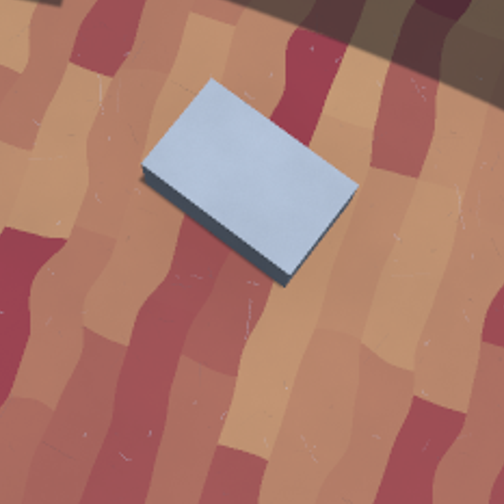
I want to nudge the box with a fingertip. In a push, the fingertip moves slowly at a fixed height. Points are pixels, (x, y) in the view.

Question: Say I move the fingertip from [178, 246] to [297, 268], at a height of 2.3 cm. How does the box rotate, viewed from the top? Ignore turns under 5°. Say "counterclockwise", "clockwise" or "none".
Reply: counterclockwise
